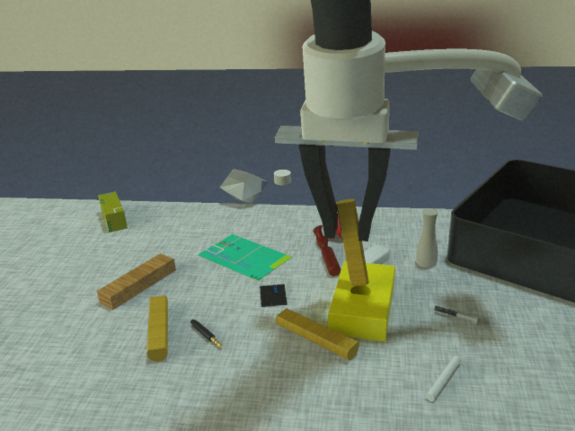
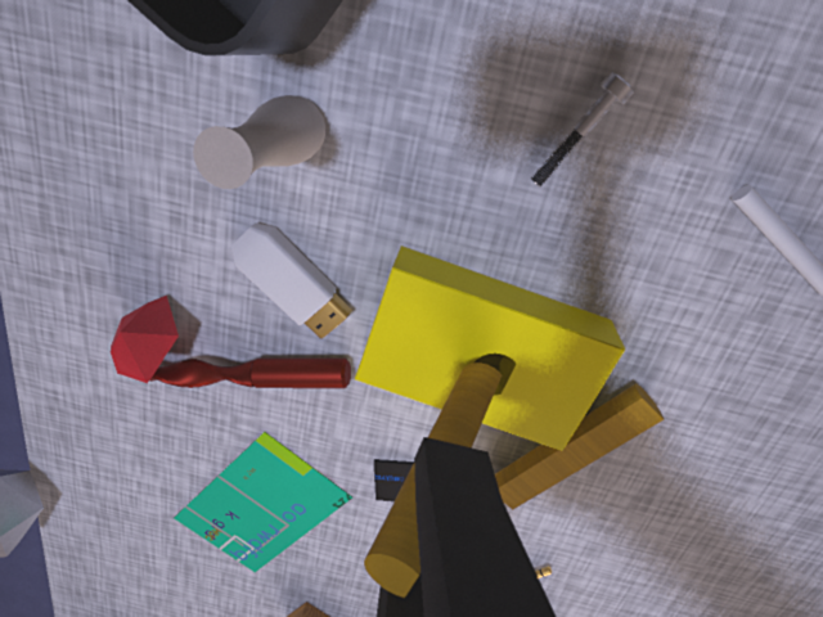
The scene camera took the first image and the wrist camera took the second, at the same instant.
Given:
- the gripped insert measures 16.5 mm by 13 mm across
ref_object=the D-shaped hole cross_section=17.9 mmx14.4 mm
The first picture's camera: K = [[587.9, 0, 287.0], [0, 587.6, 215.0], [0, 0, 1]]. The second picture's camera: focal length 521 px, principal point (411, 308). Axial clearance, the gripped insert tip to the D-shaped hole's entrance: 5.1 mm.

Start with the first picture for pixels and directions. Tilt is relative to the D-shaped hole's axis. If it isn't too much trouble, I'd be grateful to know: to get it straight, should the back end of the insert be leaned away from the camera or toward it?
Toward
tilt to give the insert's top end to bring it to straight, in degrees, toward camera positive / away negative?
+15°
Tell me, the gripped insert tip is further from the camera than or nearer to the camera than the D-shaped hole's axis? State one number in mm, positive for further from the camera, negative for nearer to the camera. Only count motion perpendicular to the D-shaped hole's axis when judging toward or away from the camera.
4
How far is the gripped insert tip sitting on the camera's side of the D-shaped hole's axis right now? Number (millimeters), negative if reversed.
-4
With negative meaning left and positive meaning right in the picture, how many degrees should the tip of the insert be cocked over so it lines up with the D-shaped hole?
-10°
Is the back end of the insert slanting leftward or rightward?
It slants leftward.
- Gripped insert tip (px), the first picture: (359, 283)
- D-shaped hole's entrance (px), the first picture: (360, 291)
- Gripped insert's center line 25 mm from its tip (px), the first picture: (355, 256)
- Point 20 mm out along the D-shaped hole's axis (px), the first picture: (361, 271)
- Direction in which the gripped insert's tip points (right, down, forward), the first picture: [0.19, 0.96, 0.20]
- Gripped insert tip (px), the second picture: (482, 381)
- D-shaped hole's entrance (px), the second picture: (494, 374)
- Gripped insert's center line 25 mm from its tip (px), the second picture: (460, 431)
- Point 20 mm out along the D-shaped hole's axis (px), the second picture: (496, 408)
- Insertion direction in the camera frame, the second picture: [0.12, -0.44, 0.89]
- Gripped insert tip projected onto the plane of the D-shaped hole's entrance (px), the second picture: (482, 373)
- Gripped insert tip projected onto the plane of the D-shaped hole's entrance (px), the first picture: (359, 288)
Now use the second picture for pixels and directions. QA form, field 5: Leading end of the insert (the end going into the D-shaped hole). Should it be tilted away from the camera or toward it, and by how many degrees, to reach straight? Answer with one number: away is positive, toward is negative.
6°
